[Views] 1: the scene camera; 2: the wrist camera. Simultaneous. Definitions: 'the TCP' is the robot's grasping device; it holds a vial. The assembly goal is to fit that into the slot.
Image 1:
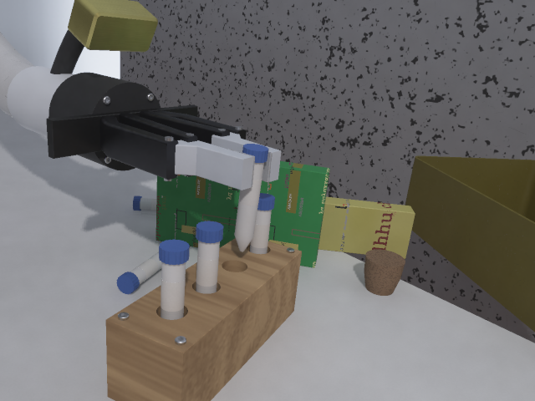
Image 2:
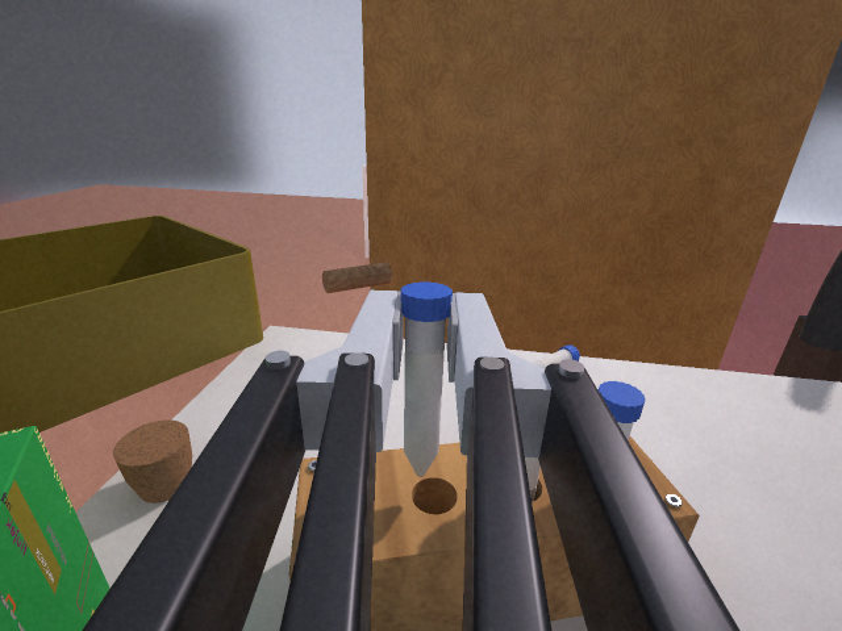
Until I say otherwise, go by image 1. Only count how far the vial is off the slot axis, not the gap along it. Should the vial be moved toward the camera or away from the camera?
toward the camera
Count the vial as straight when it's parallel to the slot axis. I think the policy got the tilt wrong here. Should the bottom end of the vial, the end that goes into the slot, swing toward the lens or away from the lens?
toward
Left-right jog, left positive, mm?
3.4 mm
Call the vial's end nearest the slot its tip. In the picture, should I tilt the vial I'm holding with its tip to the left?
No
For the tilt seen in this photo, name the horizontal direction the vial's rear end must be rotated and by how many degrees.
Left, 3°
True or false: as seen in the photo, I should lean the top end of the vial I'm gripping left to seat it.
True
